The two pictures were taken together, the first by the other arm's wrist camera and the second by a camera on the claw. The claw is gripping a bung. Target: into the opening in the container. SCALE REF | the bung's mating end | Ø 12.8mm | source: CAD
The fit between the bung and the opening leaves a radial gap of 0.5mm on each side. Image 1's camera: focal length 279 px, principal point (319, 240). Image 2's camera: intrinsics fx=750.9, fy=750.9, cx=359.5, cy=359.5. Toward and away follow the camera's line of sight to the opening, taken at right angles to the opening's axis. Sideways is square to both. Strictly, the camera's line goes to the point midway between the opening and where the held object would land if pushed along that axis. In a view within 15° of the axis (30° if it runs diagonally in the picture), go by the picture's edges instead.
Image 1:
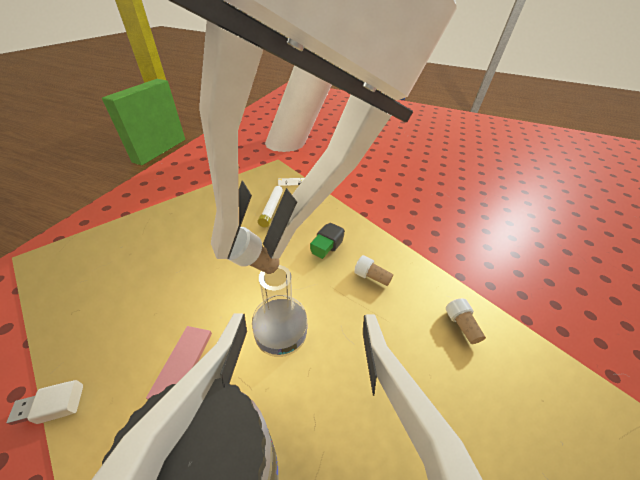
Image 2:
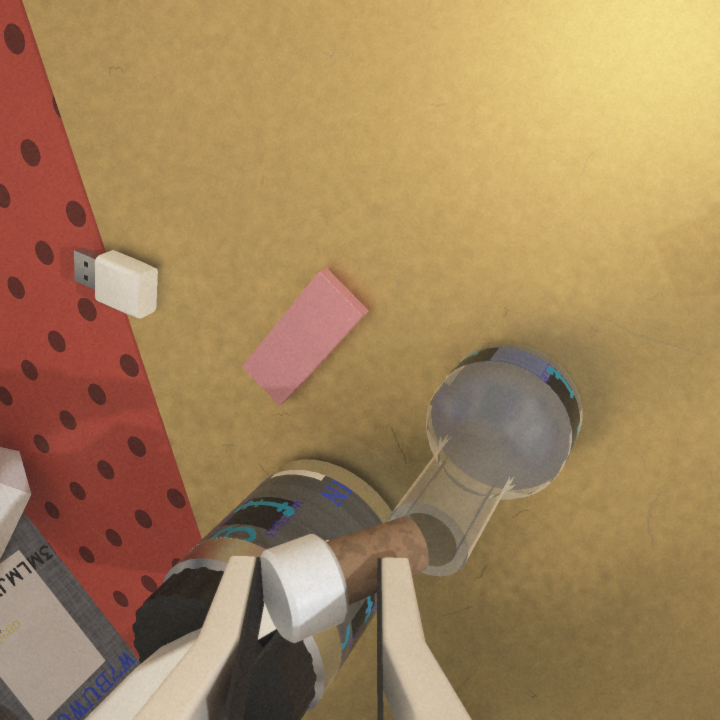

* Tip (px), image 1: (271, 264)
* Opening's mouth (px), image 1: (275, 277)
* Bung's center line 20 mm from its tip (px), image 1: (249, 251)
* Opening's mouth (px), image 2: (426, 539)
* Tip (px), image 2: (412, 543)
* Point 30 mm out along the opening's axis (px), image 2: (366, 634)
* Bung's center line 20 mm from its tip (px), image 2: (327, 577)
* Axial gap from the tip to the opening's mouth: 7.2 mm
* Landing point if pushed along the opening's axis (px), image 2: (425, 524)
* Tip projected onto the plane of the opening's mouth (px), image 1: (272, 272)

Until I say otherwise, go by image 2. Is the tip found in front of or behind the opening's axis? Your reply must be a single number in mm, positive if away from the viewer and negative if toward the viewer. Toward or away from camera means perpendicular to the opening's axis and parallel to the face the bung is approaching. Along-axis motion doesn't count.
-3.6

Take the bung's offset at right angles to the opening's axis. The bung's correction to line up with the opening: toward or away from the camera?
Away

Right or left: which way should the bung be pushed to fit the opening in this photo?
It should be pushed to the right.

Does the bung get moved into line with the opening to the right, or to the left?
right

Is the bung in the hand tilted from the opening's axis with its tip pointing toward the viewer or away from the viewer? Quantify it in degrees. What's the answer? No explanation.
15° toward

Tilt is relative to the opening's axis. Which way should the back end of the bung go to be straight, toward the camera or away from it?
Toward the camera, by 15°.

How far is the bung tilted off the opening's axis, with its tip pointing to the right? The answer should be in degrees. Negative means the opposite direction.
30

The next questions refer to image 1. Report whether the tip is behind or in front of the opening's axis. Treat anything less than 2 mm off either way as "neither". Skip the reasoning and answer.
Behind

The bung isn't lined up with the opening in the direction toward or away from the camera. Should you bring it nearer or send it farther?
Nearer

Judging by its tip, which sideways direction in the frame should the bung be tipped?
Left

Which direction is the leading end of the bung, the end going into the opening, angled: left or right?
right
